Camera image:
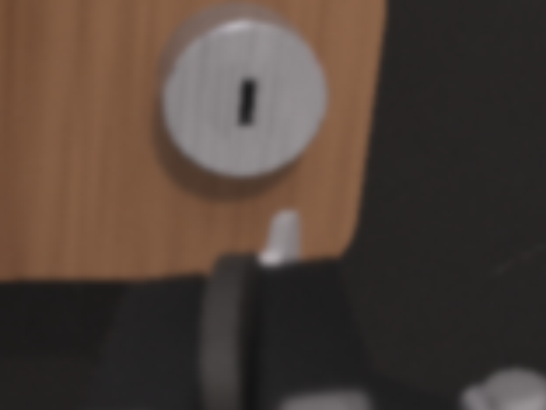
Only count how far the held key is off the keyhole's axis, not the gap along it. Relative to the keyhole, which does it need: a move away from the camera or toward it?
away

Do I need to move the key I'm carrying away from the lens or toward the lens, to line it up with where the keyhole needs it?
I need to move it away from the lens.

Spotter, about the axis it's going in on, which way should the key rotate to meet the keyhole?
Clockwise

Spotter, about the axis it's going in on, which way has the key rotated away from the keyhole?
Counterclockwise

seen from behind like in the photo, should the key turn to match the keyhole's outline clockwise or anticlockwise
clockwise

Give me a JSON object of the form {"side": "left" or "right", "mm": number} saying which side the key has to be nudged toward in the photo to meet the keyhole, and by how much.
{"side": "right", "mm": 1.6}

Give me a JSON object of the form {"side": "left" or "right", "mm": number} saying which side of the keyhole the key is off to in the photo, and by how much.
{"side": "left", "mm": 1.6}

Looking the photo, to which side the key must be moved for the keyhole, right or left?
Right

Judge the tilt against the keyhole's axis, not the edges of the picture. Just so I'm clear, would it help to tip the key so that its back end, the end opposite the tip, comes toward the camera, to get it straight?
No

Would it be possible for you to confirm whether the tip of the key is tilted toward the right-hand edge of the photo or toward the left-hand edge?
It is tilted toward the right-hand edge.
